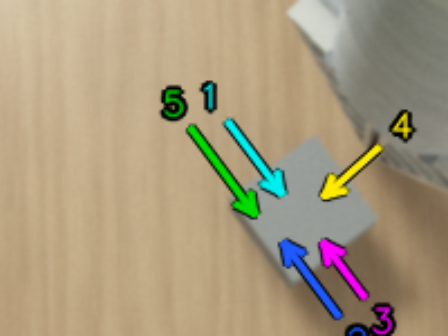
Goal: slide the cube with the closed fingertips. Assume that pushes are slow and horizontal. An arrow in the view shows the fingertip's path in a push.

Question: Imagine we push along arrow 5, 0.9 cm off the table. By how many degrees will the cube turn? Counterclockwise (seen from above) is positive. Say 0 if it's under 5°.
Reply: 22
